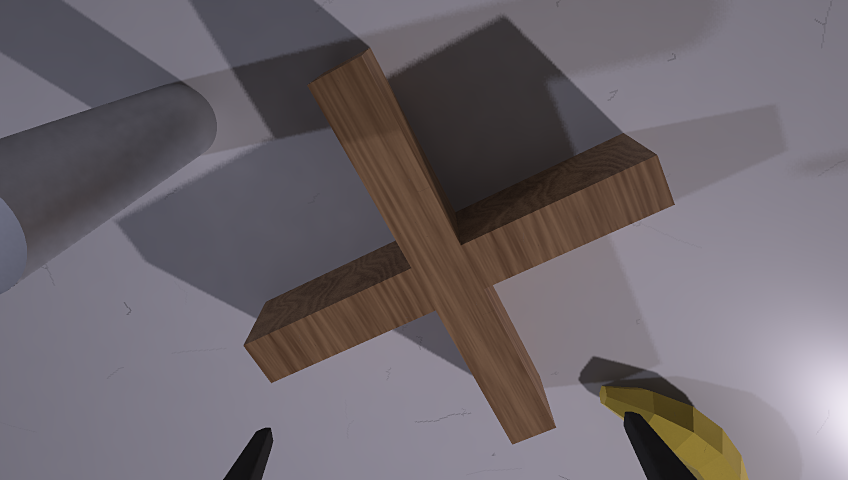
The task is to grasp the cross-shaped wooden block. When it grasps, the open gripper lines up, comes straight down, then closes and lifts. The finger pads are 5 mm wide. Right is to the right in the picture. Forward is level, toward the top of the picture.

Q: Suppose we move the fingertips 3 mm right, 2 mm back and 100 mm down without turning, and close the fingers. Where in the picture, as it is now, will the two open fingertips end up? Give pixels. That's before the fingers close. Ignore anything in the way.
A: (339, 263) and (549, 253)

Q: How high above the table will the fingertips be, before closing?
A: 14 mm

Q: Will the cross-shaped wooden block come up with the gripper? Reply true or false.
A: true
